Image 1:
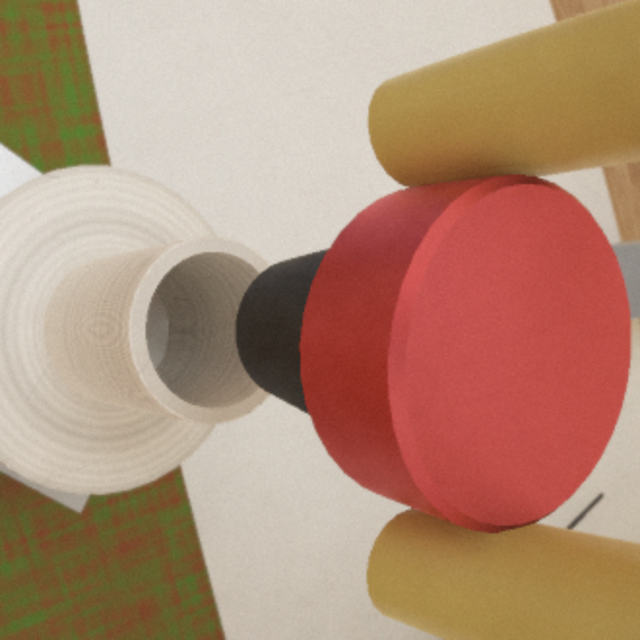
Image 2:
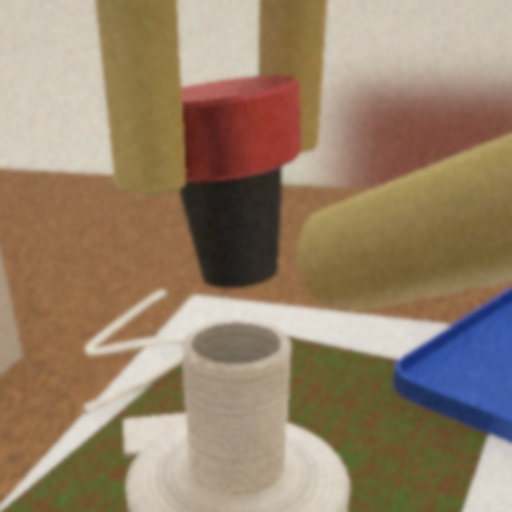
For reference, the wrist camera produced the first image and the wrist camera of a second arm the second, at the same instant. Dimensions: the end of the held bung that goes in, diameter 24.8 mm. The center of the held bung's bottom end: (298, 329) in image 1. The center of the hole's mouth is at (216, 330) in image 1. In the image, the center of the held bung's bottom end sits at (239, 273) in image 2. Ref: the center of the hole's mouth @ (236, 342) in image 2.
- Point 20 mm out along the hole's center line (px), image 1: (289, 330)
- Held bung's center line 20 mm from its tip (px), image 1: (387, 339)
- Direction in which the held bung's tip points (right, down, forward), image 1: [-0.47, -0.06, 0.88]
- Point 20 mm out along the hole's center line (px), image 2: (235, 273)
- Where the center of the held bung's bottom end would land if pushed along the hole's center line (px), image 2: (239, 343)
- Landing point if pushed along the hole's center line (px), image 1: (223, 329)
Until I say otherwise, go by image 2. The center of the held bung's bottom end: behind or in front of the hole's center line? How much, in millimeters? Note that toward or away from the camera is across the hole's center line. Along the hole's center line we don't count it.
0.8 mm in front
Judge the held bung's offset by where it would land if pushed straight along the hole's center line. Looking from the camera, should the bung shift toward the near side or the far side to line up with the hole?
Far side
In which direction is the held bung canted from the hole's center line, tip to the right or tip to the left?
Right
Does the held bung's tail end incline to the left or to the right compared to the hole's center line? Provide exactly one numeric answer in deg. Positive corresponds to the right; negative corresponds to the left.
-6
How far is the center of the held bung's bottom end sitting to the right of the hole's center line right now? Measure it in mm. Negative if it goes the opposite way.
+1.0
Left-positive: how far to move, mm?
1.0 mm
